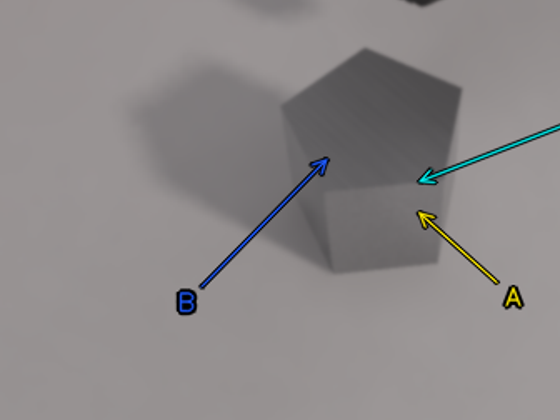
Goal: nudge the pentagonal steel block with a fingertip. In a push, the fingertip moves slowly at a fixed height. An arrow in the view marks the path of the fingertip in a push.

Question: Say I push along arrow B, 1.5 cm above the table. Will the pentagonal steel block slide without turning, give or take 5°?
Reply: No
